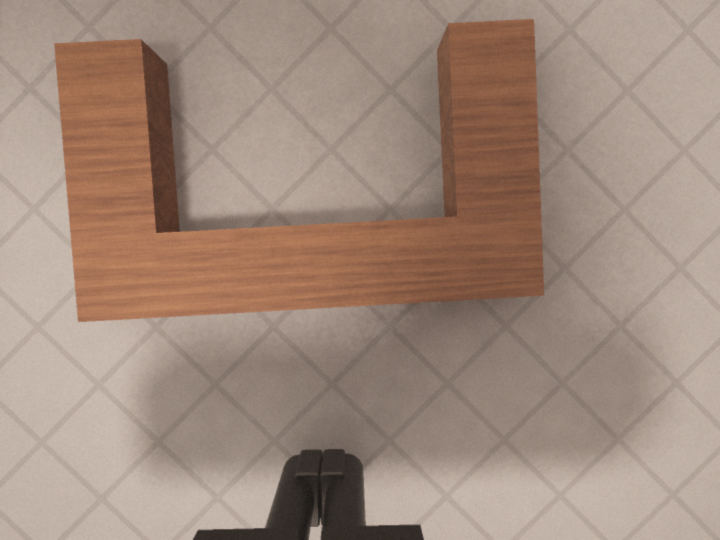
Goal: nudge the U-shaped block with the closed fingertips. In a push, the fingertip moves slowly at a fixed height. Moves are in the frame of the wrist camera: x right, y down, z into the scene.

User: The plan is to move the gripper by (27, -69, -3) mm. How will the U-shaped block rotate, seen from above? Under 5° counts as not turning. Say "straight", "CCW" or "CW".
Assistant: CCW
